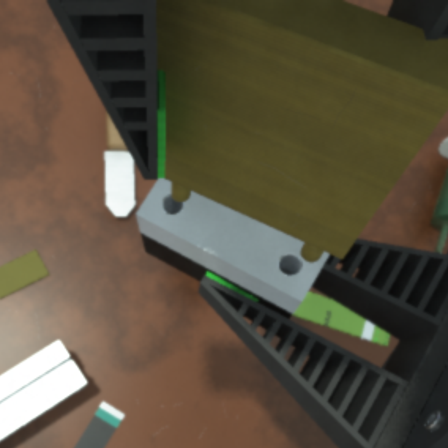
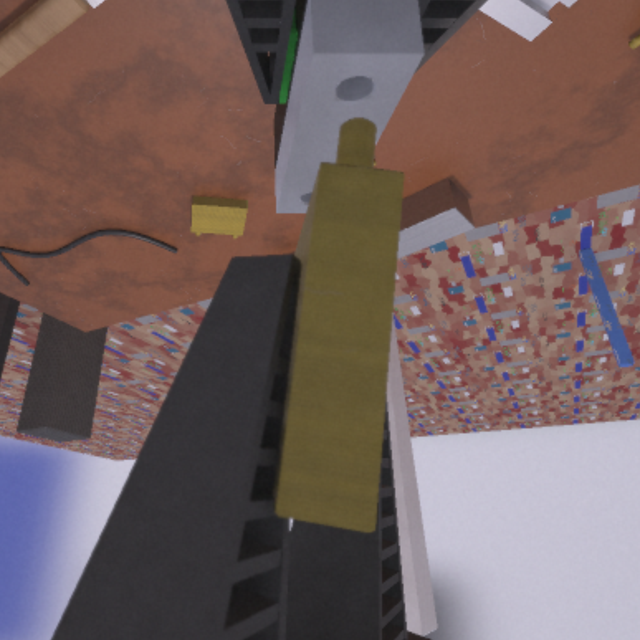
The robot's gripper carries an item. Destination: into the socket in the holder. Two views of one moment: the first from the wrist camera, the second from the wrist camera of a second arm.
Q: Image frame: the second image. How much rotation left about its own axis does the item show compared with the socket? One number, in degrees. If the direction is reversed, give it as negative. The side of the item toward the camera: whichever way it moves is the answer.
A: 2

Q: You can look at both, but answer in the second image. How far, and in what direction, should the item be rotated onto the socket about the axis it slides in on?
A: 2 degrees clockwise

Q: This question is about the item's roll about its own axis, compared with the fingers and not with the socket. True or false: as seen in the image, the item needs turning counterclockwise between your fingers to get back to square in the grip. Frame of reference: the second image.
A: True

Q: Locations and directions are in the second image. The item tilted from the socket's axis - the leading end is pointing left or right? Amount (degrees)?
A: right, 9 degrees

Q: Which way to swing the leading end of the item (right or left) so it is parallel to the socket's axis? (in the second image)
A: left

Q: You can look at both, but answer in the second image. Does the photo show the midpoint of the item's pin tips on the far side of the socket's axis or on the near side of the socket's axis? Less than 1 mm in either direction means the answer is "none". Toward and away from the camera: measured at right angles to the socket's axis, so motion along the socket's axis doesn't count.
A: near side

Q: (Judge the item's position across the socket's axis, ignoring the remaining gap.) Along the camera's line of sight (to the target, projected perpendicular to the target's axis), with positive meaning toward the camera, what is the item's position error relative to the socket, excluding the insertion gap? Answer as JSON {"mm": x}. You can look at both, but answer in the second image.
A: {"mm": 2.9}

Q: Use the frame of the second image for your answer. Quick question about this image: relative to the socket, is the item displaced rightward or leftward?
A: It's displaced rightward.

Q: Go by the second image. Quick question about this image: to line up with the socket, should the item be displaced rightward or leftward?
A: It should be displaced leftward.
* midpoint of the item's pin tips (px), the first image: (243, 224)
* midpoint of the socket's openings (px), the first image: (230, 233)
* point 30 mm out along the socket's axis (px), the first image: (242, 160)
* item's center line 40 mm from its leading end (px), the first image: (289, 66)
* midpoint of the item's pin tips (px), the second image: (335, 186)
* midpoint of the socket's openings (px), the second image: (329, 155)
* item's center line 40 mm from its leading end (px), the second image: (306, 433)
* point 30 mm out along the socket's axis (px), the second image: (339, 322)
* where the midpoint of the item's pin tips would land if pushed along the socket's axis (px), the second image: (333, 146)
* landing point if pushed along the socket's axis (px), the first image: (240, 238)
